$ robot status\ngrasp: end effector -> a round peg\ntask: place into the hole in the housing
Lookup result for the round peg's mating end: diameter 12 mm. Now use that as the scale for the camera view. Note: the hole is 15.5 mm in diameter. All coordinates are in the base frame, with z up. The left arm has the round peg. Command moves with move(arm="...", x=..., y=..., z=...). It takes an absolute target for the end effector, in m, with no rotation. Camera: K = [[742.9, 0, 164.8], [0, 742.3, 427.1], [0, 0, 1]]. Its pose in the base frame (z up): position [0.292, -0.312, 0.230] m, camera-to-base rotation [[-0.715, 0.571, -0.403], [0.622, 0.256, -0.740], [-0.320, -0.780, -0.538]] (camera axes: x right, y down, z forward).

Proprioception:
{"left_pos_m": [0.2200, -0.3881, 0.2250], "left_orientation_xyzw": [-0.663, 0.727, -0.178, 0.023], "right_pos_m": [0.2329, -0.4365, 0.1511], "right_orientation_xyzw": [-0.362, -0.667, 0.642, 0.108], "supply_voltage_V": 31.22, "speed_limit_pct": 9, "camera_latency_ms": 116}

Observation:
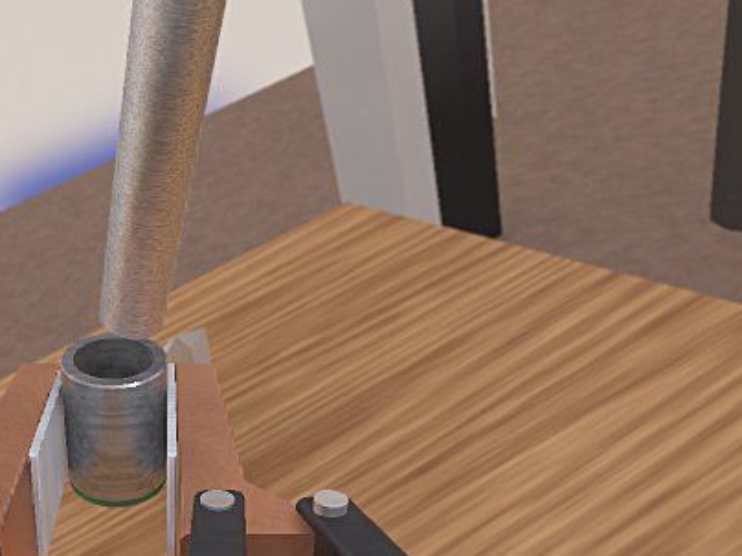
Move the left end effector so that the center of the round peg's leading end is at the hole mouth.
move(arm="left", x=0.2245, y=-0.3924, z=0.2180)
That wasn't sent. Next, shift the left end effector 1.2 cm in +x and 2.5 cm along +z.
move(arm="left", x=0.2320, y=-0.3881, z=0.2500)
